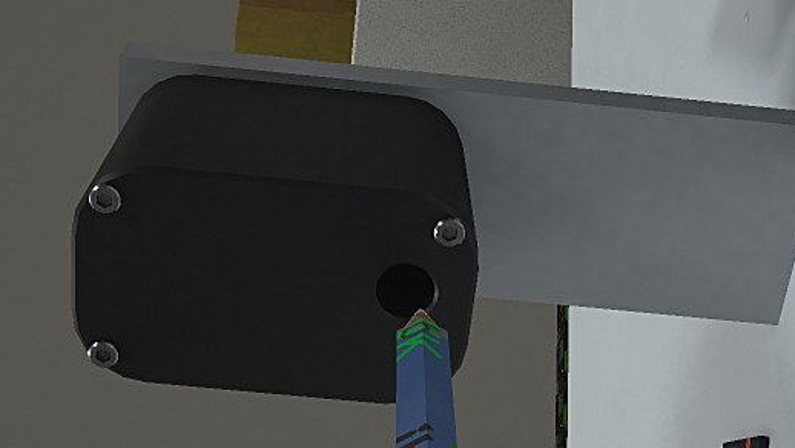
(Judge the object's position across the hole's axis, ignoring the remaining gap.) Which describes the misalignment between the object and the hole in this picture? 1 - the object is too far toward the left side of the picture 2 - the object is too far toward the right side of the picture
2
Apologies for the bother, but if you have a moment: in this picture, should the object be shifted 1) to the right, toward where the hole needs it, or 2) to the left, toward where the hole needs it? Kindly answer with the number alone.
2
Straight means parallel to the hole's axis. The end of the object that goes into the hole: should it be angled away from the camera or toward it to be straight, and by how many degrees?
Toward the camera, 2°
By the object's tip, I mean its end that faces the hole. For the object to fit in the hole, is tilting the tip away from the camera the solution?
No
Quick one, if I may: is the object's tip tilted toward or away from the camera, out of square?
Away
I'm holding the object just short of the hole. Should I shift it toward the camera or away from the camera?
I should shift it toward the camera.
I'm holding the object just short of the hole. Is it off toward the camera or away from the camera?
It's off away from the camera.
